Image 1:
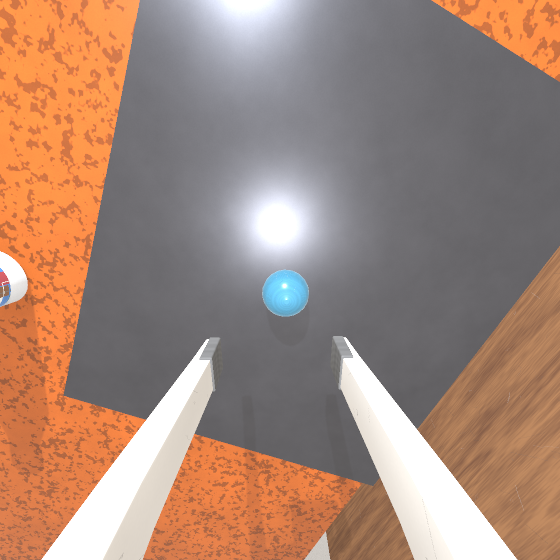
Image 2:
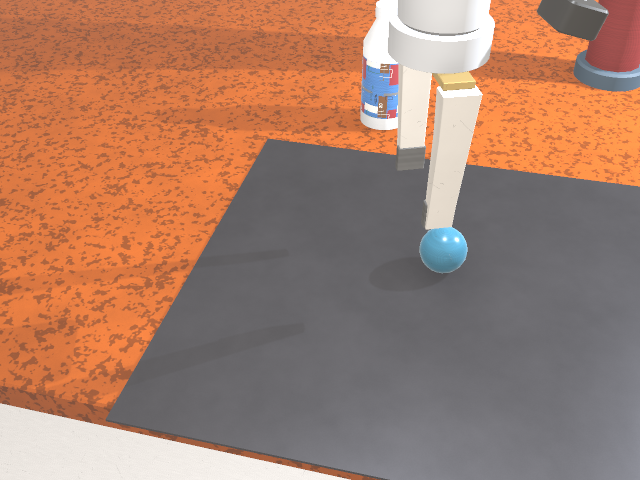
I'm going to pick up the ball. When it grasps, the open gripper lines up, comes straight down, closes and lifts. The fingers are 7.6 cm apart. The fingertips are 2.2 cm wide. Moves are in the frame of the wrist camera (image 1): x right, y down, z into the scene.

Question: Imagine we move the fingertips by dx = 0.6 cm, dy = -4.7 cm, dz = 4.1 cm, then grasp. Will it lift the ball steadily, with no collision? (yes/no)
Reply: yes

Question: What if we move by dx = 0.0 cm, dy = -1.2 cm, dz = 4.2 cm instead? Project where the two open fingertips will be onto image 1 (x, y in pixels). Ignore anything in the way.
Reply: [234, 323] and [320, 322]

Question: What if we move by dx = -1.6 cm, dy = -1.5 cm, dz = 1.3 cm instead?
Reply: [205, 326] and [306, 325]

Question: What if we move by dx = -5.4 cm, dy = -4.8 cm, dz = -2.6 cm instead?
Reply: [117, 284] and [249, 283]

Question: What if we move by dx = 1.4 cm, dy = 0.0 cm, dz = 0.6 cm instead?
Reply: [243, 350] and [348, 348]

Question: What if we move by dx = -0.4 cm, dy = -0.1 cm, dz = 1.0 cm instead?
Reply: [219, 347] and [322, 346]

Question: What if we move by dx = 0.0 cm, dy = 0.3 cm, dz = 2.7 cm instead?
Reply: [230, 346] and [323, 345]

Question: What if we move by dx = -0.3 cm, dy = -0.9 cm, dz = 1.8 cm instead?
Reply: [223, 333] and [321, 332]
